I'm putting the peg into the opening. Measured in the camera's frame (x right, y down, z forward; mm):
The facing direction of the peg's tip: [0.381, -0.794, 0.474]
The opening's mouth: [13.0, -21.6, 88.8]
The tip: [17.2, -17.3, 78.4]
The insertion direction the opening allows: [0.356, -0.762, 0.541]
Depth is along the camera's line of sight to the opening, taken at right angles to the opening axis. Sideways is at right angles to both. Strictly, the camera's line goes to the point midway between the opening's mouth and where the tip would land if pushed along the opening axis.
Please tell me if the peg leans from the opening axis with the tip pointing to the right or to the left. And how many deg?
1° right
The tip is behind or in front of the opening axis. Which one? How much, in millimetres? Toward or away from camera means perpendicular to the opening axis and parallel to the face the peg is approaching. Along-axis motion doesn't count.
7 mm in front
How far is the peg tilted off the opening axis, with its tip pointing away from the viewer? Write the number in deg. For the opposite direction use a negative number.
-4
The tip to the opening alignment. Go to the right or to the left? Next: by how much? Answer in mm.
6 mm left
